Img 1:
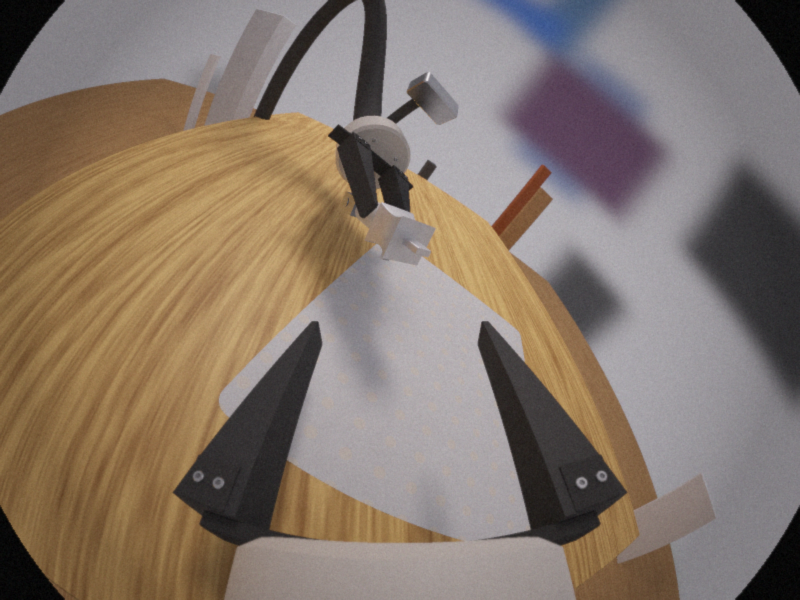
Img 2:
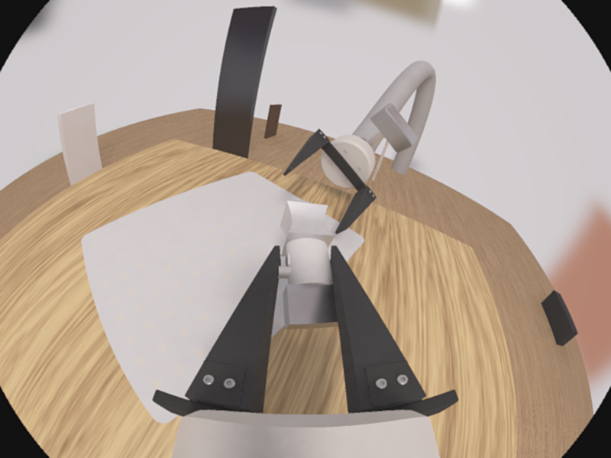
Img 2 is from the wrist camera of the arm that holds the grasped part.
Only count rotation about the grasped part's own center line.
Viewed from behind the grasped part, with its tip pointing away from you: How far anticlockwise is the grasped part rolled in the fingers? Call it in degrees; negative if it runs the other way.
-15
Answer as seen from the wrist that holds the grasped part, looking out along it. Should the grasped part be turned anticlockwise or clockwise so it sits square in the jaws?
anticlockwise
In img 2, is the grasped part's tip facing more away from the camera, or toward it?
away
